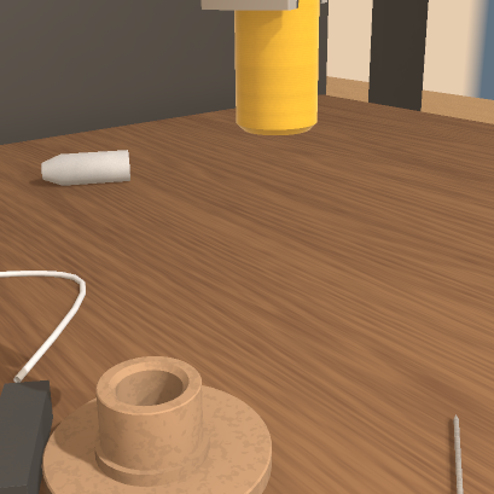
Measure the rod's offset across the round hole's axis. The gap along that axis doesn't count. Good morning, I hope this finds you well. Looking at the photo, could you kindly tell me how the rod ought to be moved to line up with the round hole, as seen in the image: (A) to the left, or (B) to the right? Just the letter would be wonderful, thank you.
A
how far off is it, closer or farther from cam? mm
closer, 20.2 mm
